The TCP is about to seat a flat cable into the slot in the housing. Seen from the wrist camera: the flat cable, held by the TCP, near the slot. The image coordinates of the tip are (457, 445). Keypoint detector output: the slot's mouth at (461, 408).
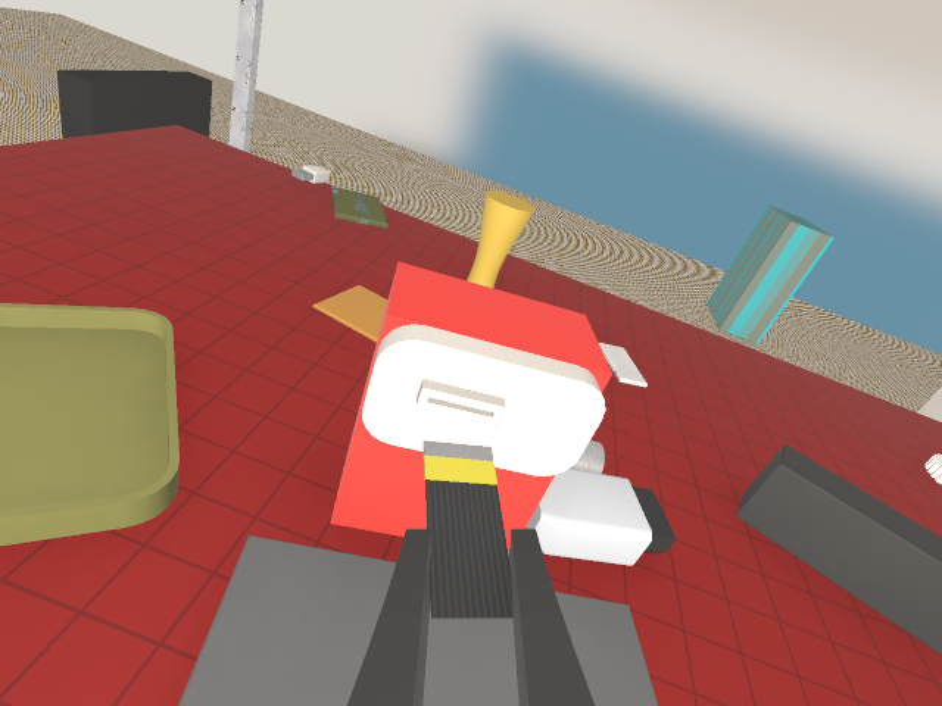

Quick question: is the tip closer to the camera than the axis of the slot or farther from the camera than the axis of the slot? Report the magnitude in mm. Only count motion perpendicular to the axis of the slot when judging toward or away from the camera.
Farther, 3.1 mm
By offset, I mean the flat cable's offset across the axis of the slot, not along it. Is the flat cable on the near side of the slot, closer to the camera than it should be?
No
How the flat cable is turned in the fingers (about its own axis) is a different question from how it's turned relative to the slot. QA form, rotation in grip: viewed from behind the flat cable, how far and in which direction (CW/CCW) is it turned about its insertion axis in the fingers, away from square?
17° CW
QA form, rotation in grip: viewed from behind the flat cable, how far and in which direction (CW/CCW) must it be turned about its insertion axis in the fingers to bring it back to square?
17° CCW
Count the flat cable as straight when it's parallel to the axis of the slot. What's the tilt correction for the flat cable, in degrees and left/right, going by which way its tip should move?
4° right
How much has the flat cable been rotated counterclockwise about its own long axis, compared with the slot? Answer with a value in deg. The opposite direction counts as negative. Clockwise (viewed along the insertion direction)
2
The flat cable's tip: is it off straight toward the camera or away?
Toward, by 11°.
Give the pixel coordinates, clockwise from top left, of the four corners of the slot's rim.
(429, 398), (494, 413), (492, 418), (427, 403)
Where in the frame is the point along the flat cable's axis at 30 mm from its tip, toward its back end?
(471, 576)
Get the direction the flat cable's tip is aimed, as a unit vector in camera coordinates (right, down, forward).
[-0.10, -0.68, 0.72]
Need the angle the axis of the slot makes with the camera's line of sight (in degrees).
38°
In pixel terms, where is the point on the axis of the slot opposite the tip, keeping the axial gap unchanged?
(461, 434)
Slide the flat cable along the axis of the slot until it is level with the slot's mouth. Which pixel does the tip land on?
(457, 418)
